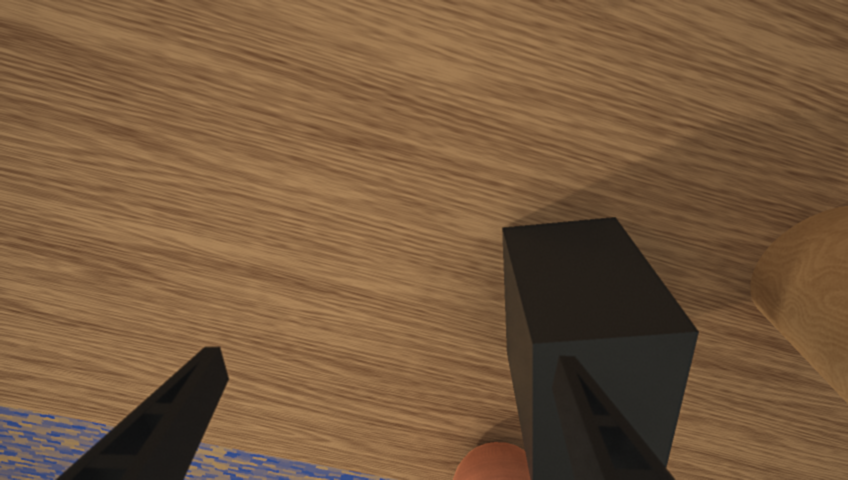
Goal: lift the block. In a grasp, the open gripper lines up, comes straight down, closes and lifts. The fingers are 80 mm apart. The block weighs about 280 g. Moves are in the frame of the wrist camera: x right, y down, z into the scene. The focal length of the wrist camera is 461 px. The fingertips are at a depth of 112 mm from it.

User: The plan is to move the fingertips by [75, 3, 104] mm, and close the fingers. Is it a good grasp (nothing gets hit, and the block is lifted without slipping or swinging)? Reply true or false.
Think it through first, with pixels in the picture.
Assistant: Open fingertips: [479, 309] and [651, 314]
Their height above the table: 17 mm
Way in: clear.
The fingers overlap it by 60 mm from their tips.
Width at the pads: 53 mm
Once gripped, the pads press on it about 5° from head-on.
Weight: about 280 g
Center of mass: [576, 345], 2 mm horizontally from the middle of where it's gripped
The pads can hold that.
Answer: true
